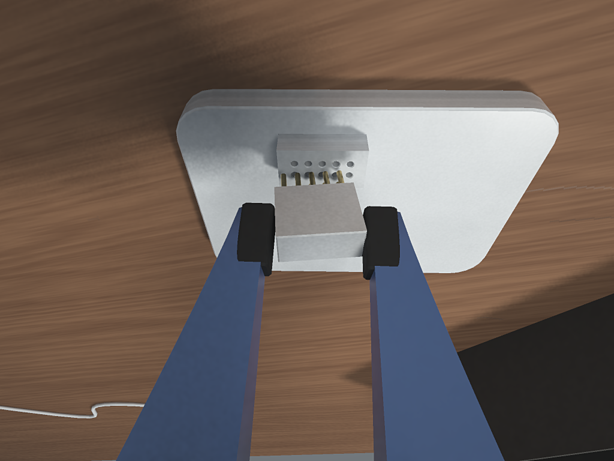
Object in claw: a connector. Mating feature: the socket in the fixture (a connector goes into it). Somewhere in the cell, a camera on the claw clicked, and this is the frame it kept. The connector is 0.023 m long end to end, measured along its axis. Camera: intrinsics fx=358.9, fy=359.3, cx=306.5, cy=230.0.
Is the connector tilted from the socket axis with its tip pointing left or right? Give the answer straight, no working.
Left
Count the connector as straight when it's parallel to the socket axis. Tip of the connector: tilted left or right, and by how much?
Left by 6°
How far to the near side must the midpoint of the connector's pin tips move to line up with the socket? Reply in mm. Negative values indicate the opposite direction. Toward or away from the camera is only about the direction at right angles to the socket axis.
1.5
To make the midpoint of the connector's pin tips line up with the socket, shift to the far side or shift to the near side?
Near side
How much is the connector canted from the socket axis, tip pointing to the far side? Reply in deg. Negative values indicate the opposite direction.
3
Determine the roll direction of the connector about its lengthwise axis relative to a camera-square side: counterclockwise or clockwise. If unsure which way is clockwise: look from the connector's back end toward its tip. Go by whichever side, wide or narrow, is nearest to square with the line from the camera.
Clockwise
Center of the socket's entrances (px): (322, 170)
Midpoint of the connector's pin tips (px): (311, 179)
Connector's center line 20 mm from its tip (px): (319, 236)
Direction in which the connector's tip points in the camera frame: [-0.08, -0.71, 0.70]
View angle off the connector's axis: 38°
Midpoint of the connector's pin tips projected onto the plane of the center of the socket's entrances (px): (311, 174)
